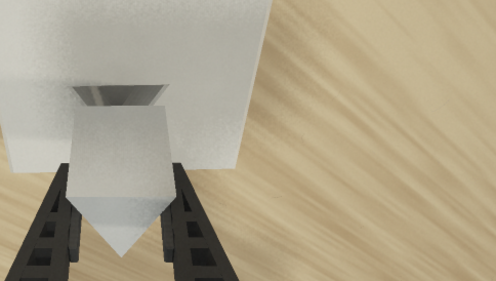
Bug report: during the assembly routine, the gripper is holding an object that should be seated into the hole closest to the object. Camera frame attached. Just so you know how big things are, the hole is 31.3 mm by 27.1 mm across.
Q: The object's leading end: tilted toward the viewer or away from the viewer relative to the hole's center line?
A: away
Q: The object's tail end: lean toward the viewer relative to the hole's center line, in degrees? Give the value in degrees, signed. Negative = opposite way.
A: 4.0
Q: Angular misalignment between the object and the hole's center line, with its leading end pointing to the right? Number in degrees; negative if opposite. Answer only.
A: 1.3
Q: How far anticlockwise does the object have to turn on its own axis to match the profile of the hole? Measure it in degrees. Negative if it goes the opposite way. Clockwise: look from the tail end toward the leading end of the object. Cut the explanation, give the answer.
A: -0.3
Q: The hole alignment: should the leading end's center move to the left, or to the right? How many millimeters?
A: left, 0.4 mm
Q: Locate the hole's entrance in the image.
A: x=118, y=108
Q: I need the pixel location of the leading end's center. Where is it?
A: x=120, y=126
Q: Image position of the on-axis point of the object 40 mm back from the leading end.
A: x=121, y=214
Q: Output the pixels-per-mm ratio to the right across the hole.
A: 2.9
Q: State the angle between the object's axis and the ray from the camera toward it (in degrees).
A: 37.2 degrees
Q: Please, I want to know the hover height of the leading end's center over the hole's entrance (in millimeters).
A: 9.7 mm
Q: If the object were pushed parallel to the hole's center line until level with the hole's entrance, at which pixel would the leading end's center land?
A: x=119, y=108
